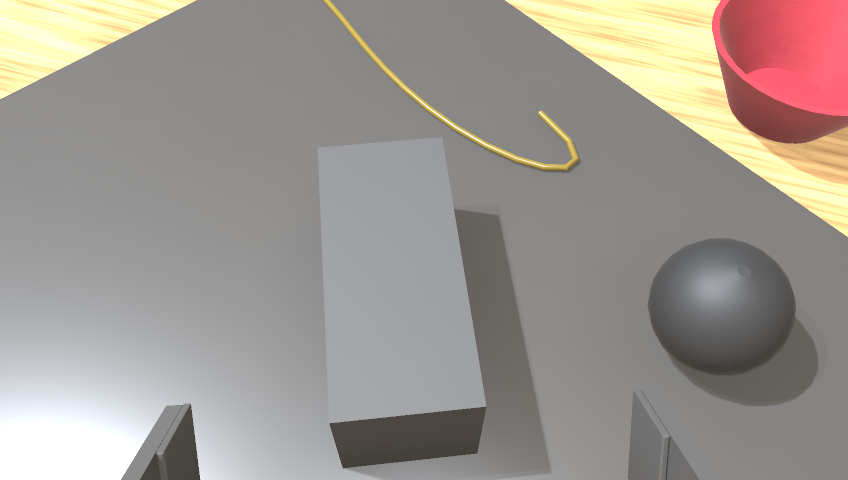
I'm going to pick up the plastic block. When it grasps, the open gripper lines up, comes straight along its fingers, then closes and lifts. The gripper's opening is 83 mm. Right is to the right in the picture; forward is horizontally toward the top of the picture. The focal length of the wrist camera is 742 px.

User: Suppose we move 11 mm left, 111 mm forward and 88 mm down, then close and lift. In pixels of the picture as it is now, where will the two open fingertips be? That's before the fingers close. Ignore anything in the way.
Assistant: (277, 228) and (499, 222)

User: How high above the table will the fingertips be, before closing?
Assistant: 59 mm

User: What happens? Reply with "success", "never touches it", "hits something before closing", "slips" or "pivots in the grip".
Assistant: never touches it
